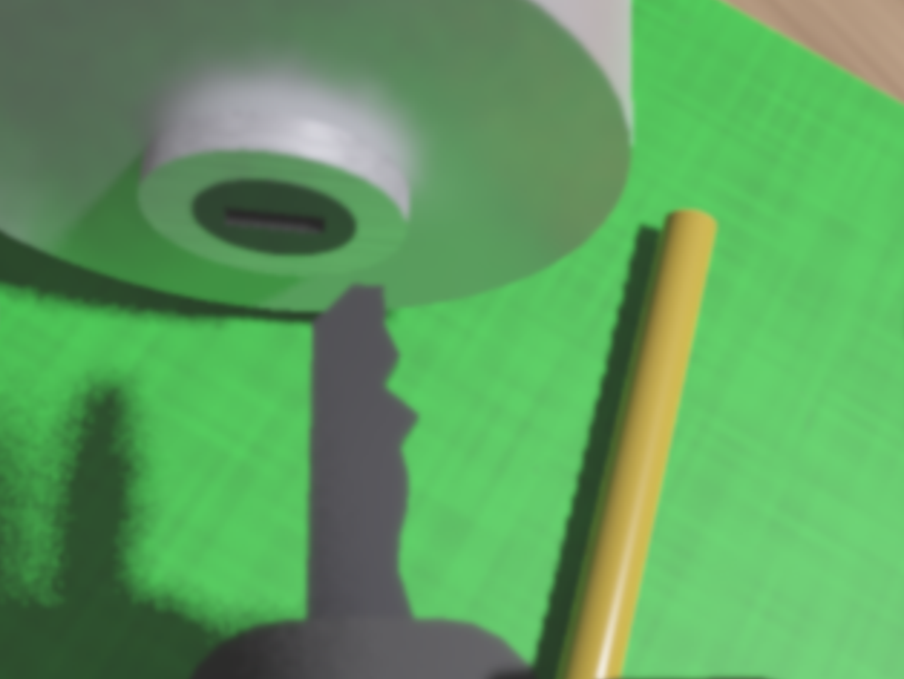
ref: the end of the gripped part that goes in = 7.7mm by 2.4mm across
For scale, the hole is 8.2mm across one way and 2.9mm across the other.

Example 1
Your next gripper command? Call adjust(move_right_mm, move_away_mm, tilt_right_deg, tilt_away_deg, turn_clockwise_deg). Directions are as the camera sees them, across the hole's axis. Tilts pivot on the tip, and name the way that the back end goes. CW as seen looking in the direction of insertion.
adjust(-7.4, 11.3, -4, -3, 3)
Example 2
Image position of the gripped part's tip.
(367, 290)
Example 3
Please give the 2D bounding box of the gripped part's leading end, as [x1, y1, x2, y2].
[350, 283, 384, 296]
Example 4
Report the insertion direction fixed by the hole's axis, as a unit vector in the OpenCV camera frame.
[0.04, -0.96, 0.29]
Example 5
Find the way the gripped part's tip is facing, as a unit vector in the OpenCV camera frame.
[-0.01, -0.97, 0.24]
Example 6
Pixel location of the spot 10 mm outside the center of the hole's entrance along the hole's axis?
(263, 332)
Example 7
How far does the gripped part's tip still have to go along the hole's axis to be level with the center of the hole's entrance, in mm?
10.3 mm
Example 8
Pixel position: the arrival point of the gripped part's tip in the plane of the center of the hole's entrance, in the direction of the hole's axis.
(376, 161)
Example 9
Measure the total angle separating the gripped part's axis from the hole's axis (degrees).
4 deg
